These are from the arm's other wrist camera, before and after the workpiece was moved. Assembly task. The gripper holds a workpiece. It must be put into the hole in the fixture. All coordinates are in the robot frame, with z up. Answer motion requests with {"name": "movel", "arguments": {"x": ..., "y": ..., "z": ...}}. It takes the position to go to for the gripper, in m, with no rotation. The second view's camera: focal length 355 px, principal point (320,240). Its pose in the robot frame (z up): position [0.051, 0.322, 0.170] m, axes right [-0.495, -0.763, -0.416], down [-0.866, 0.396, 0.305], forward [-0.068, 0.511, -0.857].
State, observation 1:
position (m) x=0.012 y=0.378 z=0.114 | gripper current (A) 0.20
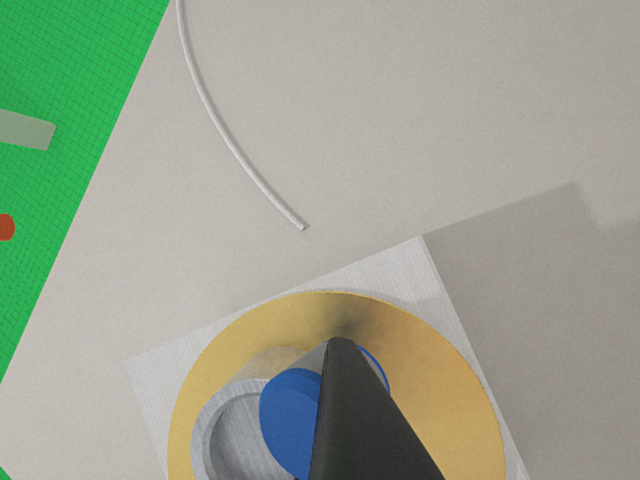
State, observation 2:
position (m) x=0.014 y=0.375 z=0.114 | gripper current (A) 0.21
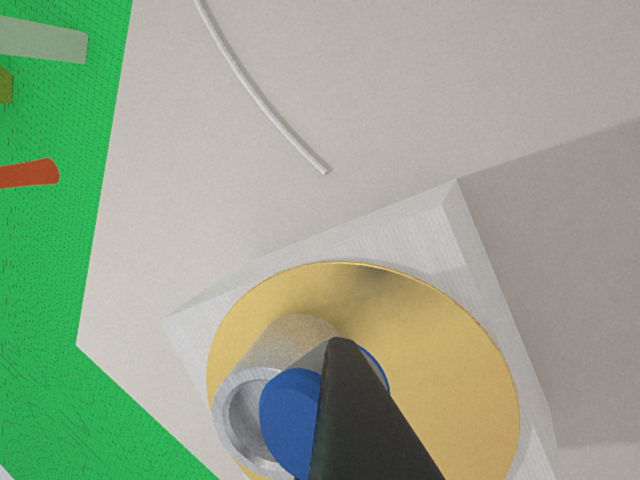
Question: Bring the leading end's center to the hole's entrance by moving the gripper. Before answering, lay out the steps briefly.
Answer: Now at x=0.014 y=0.375 z=0.114
Move by x=-0.007 y=0.031 z=0.002
x: 0.014 - 0.007 = 0.007
y: 0.375 + 0.031 = 0.406
z: 0.114 + 0.002 = 0.116
So: {"name": "movel", "arguments": {"x": 0.007, "y": 0.406, "z": 0.116}}
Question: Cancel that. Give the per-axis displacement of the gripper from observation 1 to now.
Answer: x=0.002 y=-0.003 z=0.000
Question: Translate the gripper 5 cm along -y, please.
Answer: {"name": "movel", "arguments": {"x": 0.014, "y": 0.325, "z": 0.114}}
